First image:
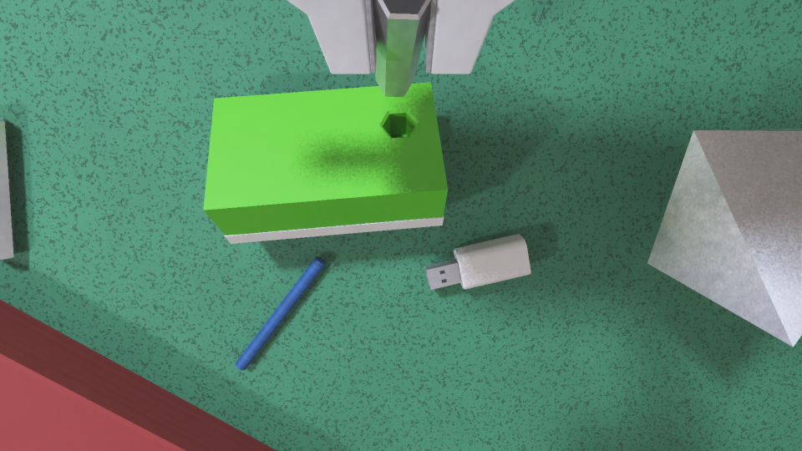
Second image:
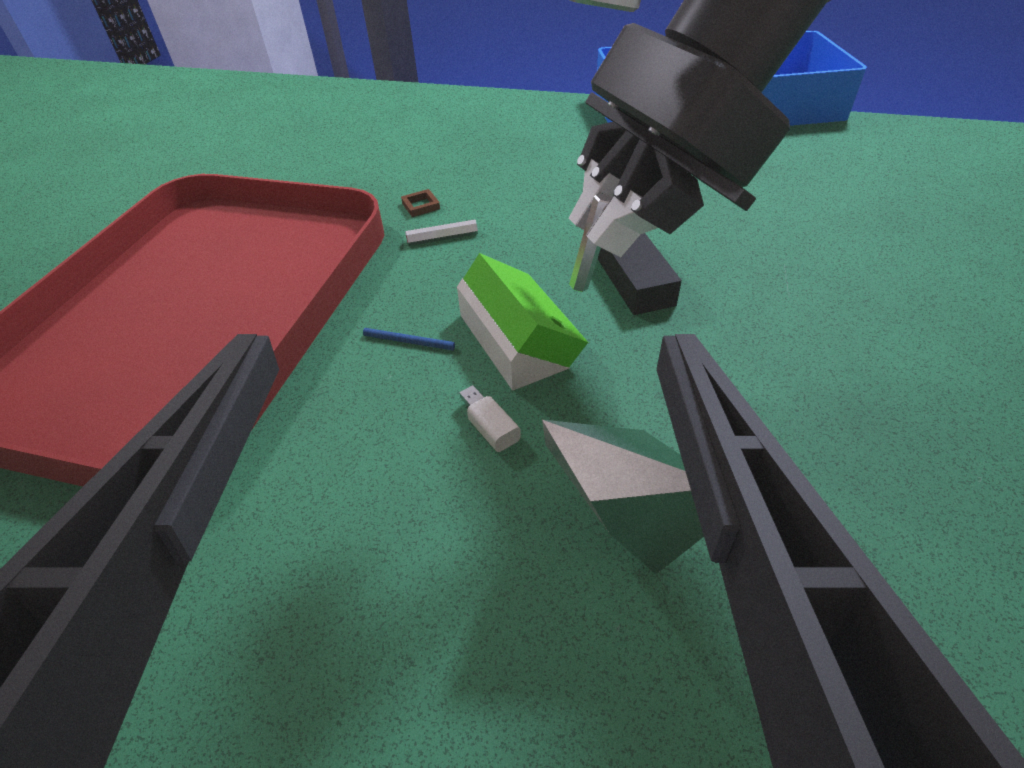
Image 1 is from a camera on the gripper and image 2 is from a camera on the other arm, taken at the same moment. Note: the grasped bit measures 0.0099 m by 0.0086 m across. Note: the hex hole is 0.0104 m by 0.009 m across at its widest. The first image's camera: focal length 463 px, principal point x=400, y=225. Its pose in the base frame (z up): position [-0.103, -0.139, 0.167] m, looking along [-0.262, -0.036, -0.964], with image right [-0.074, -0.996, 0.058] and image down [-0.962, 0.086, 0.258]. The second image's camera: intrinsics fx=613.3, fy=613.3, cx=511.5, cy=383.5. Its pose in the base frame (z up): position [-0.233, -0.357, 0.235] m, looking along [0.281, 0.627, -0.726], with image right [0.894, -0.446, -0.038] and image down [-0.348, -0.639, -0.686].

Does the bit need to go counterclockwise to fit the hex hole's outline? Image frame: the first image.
Yes

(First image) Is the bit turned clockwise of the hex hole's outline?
Yes.

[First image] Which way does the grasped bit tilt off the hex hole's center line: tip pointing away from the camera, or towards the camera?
away

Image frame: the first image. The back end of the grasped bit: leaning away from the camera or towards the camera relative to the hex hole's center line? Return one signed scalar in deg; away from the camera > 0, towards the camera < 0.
-26

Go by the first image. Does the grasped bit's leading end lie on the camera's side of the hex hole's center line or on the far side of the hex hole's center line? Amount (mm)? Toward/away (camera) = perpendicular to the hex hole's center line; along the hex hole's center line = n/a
camera's side, 2.4 mm

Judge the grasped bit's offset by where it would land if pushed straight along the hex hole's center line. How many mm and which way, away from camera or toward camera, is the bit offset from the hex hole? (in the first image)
2.4 mm toward the camera.

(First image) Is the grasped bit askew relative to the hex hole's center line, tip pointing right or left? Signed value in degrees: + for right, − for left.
-2

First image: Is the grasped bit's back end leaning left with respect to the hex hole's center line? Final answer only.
no
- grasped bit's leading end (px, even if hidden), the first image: x=394, y=80
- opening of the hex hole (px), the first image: x=399, y=123
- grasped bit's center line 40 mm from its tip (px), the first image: x=401, y=13
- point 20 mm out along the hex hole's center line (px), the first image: x=398, y=76
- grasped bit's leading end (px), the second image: x=578, y=287
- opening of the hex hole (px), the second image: x=558, y=322
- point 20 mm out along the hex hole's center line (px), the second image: x=581, y=291
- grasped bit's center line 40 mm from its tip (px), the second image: x=599, y=214
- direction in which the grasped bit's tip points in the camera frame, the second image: [-0.18, 0.75, 0.64]
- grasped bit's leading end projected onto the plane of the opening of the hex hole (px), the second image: x=554, y=320
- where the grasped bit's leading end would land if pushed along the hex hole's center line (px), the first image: x=395, y=130
